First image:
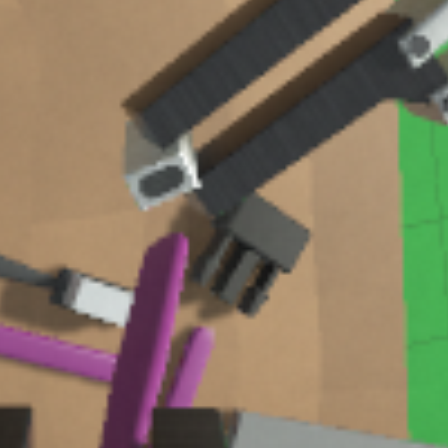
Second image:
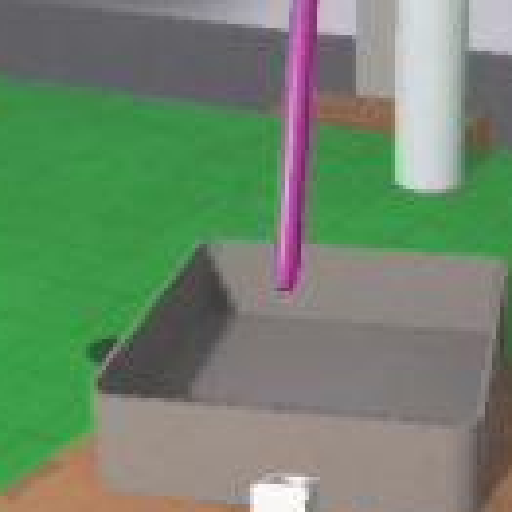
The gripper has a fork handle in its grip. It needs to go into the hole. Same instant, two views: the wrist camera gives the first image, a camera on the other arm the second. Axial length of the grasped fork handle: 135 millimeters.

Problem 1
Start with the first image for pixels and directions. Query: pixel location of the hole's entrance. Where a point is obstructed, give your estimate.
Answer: (161, 182)
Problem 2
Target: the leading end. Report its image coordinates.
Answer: (168, 241)
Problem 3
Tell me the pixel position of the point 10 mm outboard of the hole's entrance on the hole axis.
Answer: (162, 198)
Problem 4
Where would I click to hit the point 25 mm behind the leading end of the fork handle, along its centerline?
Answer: (154, 302)
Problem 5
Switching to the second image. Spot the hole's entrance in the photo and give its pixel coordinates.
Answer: (287, 480)
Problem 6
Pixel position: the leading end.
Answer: (284, 289)
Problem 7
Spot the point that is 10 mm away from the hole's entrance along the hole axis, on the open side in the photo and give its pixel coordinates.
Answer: (290, 414)
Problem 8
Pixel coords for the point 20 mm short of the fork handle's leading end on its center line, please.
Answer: (293, 161)
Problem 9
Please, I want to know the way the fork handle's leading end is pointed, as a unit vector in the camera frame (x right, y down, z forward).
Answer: [-0.06, 0.99, -0.13]
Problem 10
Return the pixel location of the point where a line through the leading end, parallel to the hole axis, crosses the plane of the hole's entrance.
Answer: (276, 479)
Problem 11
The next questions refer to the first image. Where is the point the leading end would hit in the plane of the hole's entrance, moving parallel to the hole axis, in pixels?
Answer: (165, 189)
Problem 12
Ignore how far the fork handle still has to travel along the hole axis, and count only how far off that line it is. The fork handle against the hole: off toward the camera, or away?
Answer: away
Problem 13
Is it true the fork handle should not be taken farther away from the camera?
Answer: Yes
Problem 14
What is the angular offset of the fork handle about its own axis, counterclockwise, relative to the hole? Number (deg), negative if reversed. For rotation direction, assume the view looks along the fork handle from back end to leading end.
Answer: 5.1
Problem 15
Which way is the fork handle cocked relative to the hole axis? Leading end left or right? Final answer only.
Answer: right
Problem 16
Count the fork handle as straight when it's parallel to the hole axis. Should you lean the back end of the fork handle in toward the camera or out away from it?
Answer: toward
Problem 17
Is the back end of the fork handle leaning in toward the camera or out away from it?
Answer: away
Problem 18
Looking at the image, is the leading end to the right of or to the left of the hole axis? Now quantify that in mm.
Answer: 0.6 mm right
